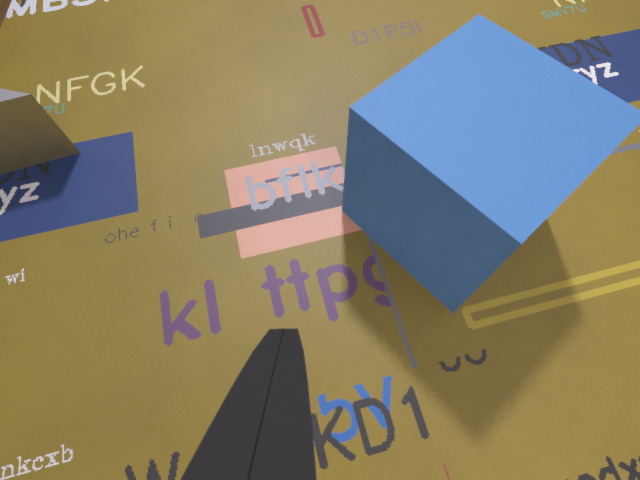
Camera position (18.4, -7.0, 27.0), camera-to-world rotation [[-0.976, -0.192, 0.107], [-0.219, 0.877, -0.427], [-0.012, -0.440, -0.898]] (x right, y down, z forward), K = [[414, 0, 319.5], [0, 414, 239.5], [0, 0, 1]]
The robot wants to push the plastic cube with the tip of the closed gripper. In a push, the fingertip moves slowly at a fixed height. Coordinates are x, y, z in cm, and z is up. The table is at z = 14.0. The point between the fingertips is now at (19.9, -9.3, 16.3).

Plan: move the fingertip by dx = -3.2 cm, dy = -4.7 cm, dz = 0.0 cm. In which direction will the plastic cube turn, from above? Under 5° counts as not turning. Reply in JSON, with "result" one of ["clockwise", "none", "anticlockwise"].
{"result": "none"}
